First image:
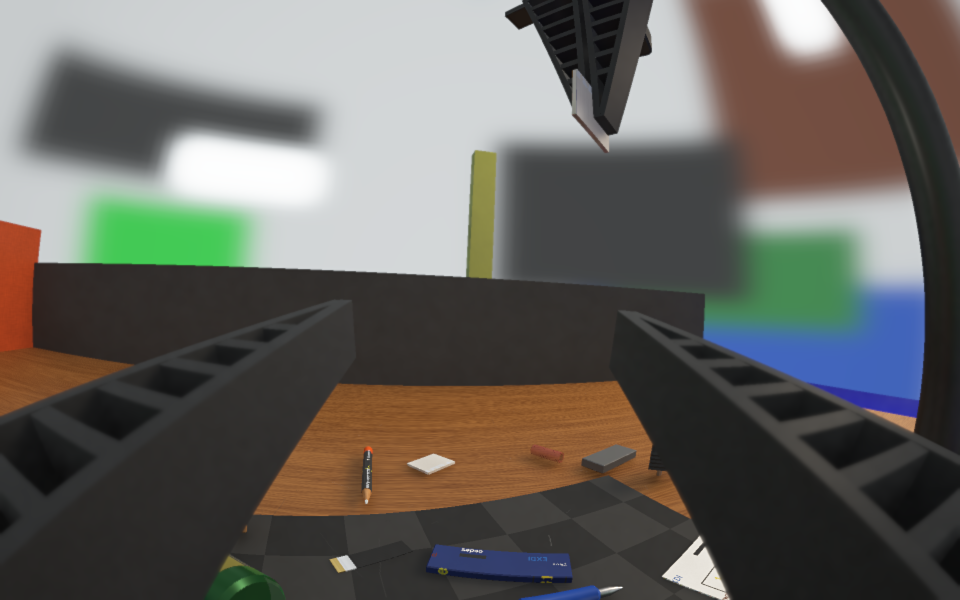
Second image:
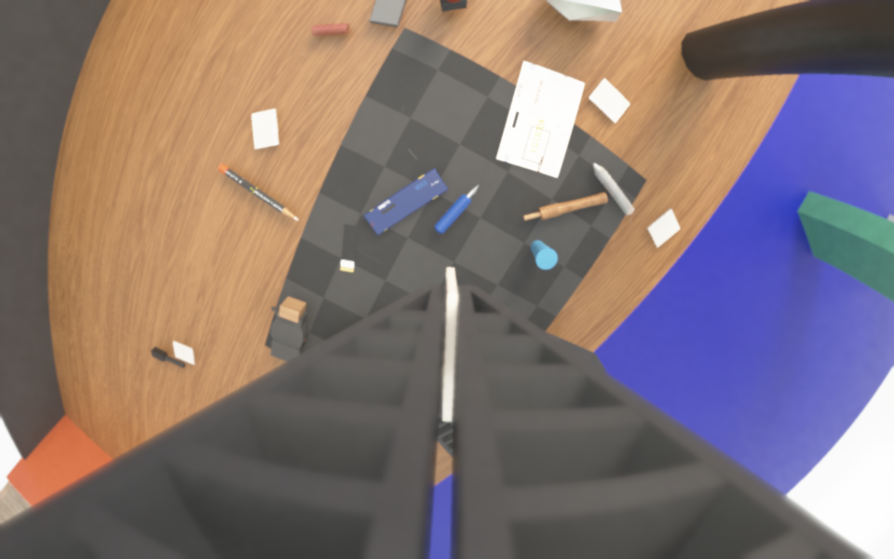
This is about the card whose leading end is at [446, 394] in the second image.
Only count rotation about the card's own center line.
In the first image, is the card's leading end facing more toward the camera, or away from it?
toward
